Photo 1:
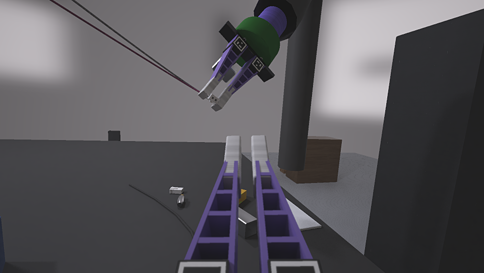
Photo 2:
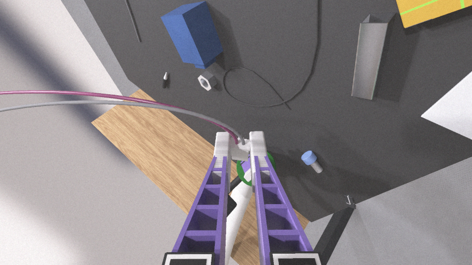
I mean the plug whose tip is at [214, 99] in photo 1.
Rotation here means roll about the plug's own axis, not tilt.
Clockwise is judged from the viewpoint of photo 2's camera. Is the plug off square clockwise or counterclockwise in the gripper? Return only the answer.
Clockwise
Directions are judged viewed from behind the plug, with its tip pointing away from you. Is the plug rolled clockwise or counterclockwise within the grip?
Clockwise
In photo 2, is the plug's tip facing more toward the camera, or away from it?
Away
